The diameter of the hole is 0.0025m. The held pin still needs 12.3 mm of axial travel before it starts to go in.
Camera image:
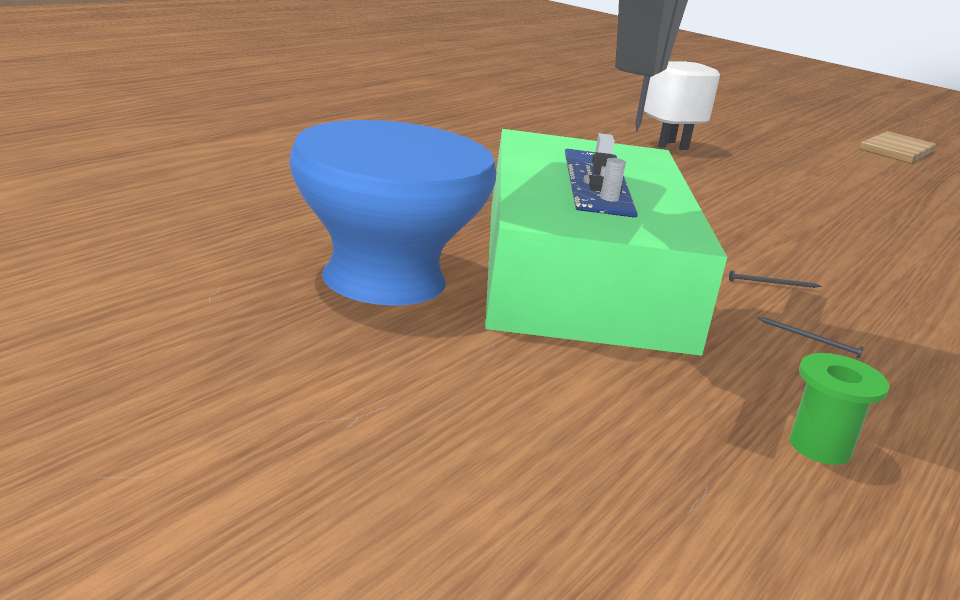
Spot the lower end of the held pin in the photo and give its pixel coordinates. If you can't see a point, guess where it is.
[636, 131]

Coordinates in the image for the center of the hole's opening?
[616, 160]

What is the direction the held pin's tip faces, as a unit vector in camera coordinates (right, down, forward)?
[-0.10, 0.88, 0.46]

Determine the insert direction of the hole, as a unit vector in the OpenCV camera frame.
[-0.12, 0.90, 0.42]

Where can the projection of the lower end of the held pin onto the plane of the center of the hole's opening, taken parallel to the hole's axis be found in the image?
[629, 167]

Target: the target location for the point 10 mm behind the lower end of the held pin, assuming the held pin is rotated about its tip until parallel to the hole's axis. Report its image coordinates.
[642, 101]

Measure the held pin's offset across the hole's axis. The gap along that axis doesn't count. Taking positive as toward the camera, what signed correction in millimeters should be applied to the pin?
-6 mm
